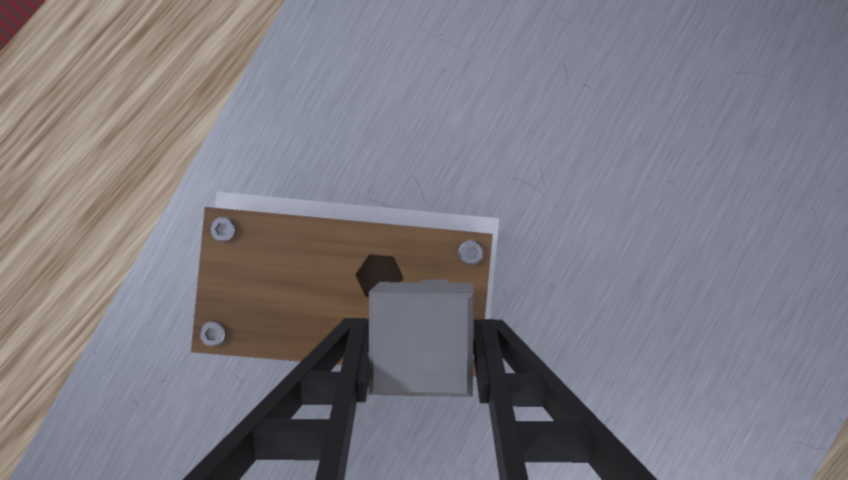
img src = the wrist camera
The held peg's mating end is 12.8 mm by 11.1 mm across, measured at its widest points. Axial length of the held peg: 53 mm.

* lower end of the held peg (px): (433, 301)
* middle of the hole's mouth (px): (379, 276)
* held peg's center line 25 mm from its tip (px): (428, 318)
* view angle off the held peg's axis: 9 degrees

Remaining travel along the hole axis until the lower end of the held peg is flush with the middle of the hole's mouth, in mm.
Unclear when looking along the axis: roughly 0 to 17 mm. A look from the side would settle it.
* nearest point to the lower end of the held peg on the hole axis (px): (378, 278)
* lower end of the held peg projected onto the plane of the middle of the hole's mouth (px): (432, 298)

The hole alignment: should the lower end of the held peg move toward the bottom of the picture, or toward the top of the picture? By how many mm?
up, 6 mm

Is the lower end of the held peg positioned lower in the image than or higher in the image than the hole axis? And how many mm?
lower, 6 mm

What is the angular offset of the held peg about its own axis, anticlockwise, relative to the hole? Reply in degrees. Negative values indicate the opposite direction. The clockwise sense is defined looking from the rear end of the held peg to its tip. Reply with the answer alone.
5

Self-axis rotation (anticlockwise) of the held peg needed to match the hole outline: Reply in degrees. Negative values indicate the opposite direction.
-5

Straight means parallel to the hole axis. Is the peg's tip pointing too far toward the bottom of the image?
No

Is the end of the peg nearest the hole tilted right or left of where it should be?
right

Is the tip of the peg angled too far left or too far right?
Too far right
